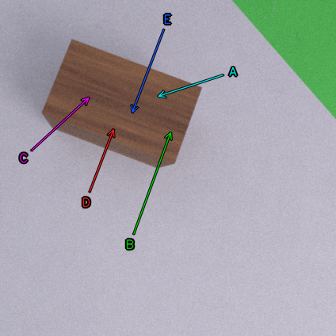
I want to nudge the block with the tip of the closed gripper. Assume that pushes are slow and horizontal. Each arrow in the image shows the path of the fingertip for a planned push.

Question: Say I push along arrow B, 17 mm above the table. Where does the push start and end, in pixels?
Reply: From (133, 233) to (170, 132)

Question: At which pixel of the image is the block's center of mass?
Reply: (118, 110)

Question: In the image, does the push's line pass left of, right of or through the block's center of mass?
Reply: Right of it

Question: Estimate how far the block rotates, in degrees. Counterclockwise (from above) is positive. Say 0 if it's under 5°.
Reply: 34
